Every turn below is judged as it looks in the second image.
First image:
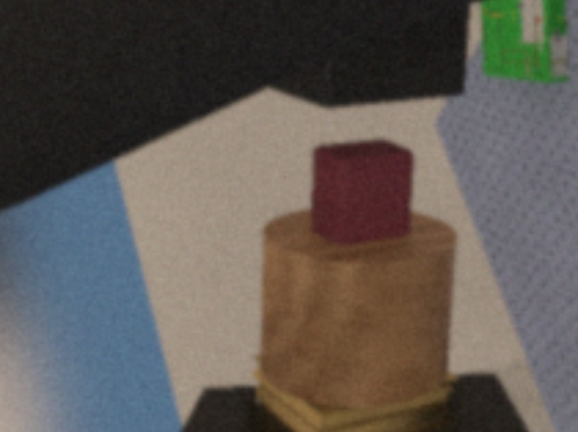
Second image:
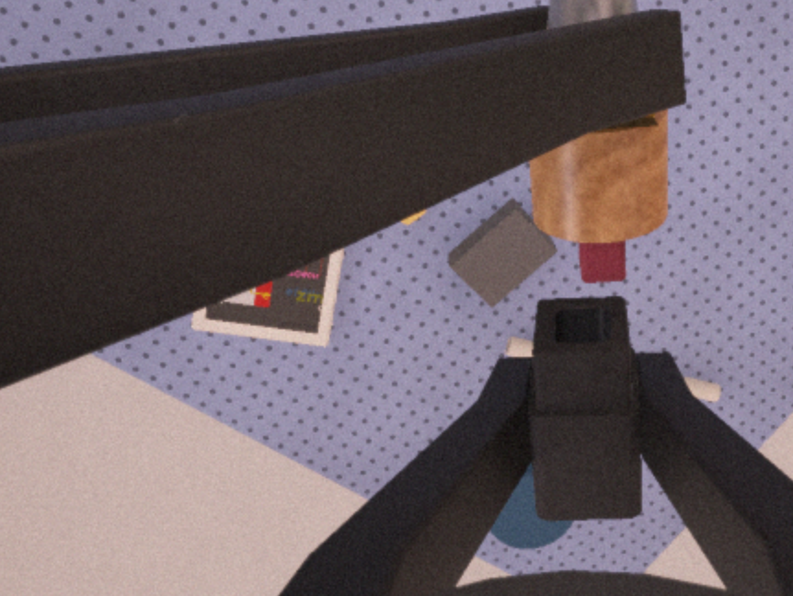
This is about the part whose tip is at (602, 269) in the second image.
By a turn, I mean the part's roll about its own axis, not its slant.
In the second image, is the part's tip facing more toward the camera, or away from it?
away
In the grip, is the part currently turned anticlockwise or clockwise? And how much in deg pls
clockwise, 30°
